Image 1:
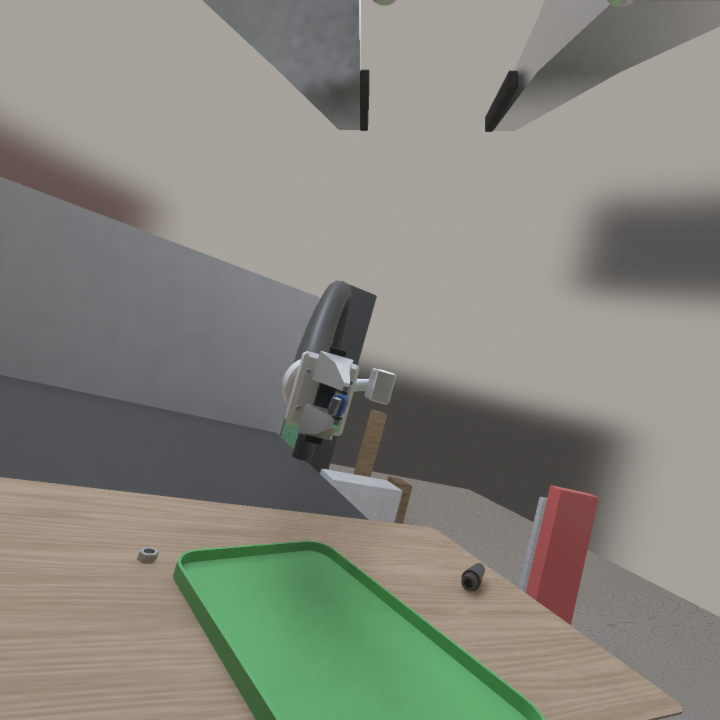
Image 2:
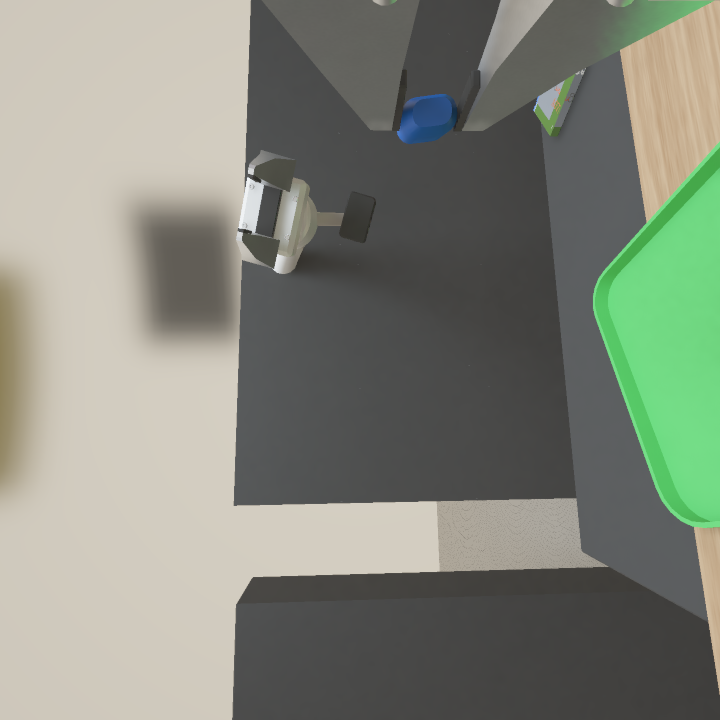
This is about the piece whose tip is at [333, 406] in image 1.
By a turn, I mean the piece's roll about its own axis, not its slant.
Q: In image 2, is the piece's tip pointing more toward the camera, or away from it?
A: away
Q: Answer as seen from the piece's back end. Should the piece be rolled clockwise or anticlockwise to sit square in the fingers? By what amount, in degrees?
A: clockwise, 7°
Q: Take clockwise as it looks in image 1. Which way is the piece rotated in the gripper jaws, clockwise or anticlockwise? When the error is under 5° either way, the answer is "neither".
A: clockwise
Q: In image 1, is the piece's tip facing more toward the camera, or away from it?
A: toward
